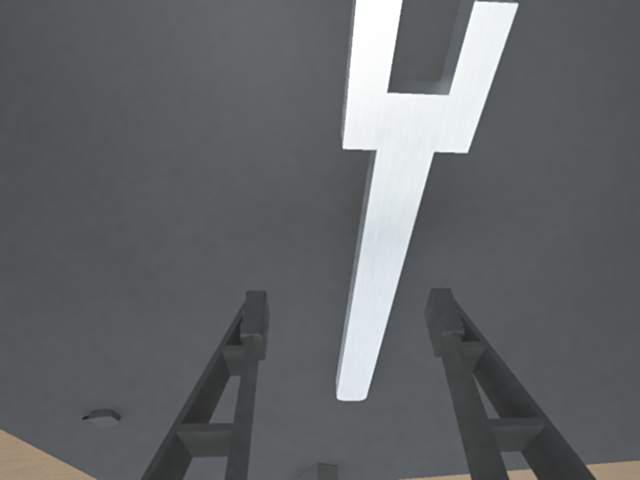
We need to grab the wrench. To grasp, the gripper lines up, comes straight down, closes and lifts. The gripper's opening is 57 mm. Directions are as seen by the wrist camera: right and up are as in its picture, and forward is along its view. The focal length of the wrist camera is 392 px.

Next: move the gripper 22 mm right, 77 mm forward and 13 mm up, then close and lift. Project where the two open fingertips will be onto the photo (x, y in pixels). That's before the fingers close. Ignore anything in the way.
(327, 257) and (429, 256)

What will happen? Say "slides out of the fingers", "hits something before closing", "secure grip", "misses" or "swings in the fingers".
secure grip

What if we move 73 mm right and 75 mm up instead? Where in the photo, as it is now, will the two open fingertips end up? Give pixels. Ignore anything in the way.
(471, 94) and (629, 92)

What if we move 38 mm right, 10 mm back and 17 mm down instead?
(379, 359) and (549, 356)

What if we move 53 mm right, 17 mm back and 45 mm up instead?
(429, 167) and (609, 165)

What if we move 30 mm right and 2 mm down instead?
(352, 309) and (510, 307)
